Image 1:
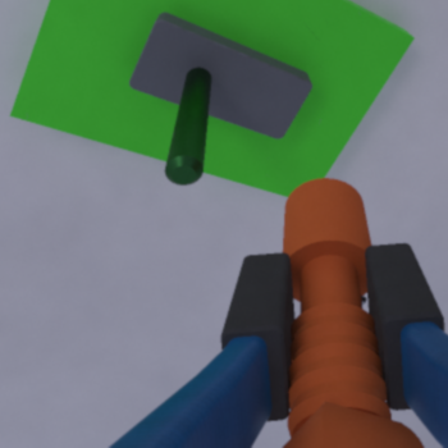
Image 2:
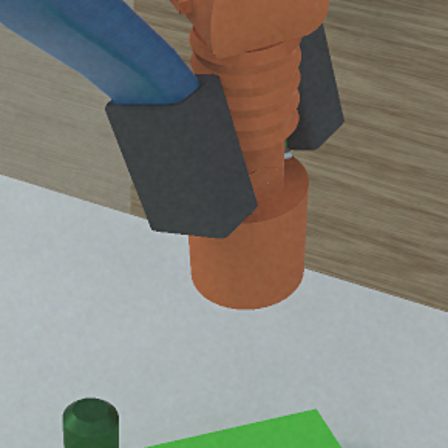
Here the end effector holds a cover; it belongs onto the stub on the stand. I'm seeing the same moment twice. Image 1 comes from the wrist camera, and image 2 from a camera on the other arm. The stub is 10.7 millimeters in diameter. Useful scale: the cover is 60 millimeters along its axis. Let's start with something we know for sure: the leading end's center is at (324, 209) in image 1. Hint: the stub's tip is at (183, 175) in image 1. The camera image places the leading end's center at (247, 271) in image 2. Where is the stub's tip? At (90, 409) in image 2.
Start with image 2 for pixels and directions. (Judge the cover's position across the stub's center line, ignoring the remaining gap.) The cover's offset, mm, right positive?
28 mm
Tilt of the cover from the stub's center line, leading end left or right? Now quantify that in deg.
6.4° right
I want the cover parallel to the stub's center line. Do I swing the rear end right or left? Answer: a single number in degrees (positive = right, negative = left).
6.4
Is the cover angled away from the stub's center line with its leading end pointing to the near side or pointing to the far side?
Far side
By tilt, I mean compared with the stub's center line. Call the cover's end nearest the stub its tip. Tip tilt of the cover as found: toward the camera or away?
As found, the tip is tilted 6.6° away from the camera.
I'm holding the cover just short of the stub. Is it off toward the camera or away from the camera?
It's off away from the camera.
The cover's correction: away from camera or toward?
Toward the camera.
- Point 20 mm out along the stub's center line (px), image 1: (174, 229)
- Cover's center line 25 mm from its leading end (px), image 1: (330, 292)
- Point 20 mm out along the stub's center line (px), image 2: (88, 326)
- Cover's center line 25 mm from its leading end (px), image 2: (246, 162)
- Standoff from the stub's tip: 15 mm
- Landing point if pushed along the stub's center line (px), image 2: (239, 330)
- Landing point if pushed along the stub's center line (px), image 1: (314, 174)
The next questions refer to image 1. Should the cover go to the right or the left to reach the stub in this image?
The left
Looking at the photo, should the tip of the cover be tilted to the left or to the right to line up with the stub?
To the left.
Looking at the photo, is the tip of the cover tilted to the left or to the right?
To the right.
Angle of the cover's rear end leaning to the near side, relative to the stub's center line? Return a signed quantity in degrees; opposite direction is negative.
0.8
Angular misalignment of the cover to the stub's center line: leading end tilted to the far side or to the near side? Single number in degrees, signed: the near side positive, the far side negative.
-0.8
